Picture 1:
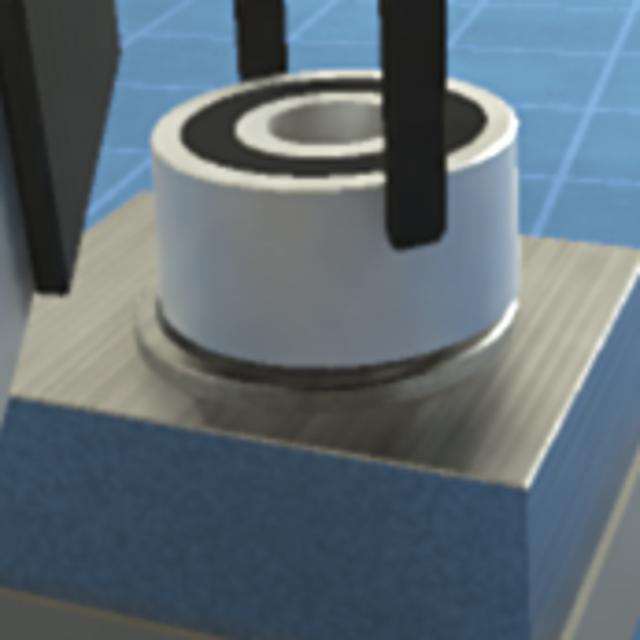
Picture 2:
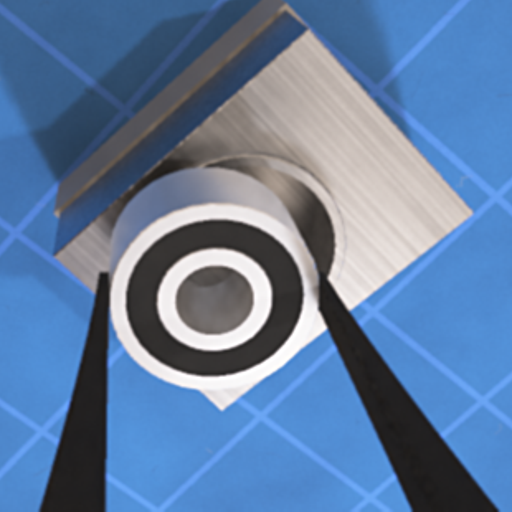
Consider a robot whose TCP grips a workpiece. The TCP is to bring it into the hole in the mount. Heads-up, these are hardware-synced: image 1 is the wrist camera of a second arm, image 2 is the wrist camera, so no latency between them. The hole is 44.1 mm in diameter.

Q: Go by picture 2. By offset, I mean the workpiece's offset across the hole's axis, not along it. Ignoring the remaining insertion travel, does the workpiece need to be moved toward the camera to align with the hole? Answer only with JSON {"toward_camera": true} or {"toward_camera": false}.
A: {"toward_camera": false}

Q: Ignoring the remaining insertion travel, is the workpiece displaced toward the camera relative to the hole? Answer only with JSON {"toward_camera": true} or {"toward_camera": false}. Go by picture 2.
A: {"toward_camera": true}
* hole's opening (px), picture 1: (326, 294)
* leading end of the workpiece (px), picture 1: (340, 281)
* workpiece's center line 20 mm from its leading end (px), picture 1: (333, 123)
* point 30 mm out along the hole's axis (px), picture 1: (316, 69)
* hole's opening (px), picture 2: (243, 251)
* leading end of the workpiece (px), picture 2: (203, 255)
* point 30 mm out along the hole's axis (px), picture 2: (266, 319)
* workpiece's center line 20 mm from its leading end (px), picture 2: (214, 300)
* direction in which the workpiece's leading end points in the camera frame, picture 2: [-0.01, -0.30, 0.95]
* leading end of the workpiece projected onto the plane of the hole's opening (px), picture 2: (200, 243)
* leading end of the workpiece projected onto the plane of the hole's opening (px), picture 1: (342, 331)
